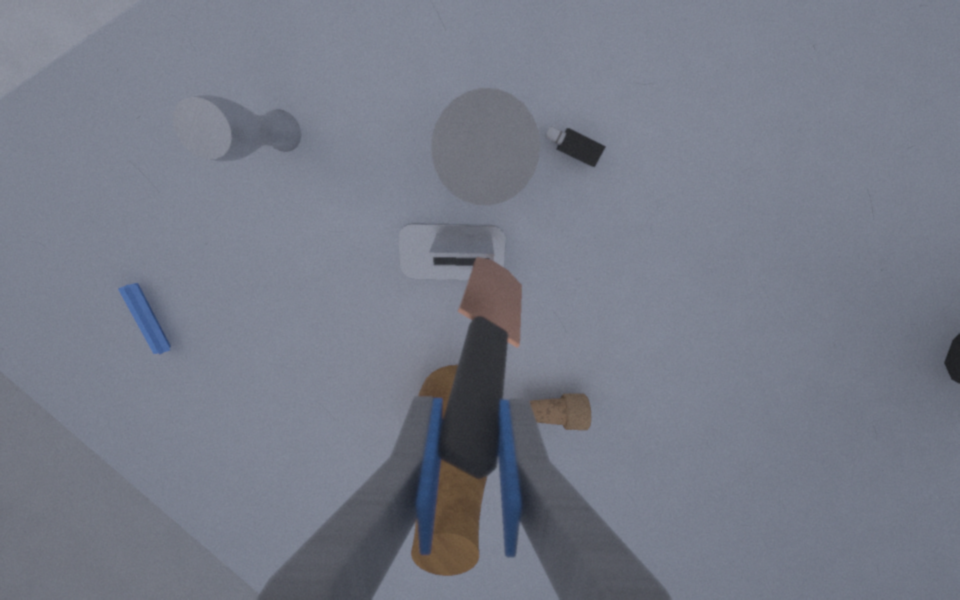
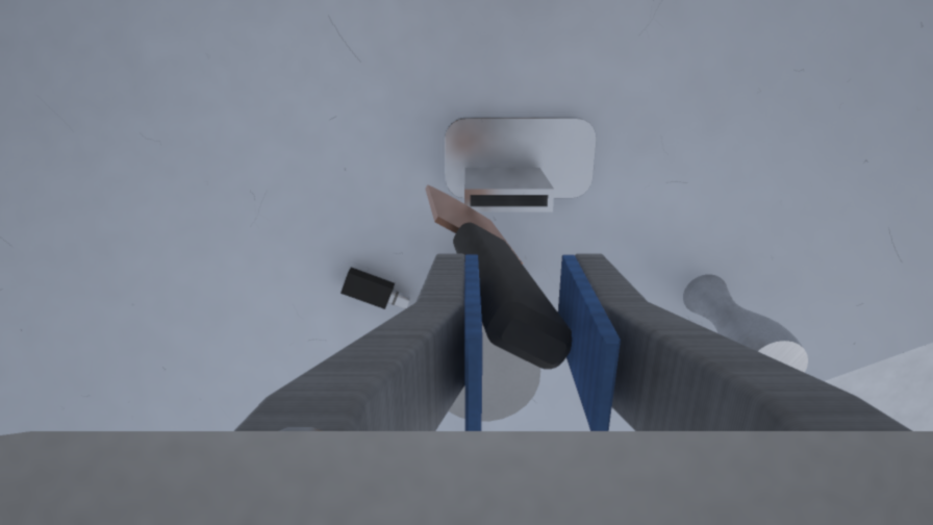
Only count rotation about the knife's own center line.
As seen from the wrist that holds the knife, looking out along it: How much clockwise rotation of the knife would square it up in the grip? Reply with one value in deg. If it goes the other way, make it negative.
-30.8

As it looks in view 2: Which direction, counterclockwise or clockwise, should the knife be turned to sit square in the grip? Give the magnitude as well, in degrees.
30.8 deg counterclockwise

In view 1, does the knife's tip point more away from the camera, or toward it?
away

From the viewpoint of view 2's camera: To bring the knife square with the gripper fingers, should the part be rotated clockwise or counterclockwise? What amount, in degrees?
30.8 deg counterclockwise

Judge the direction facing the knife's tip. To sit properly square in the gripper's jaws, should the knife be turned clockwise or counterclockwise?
clockwise
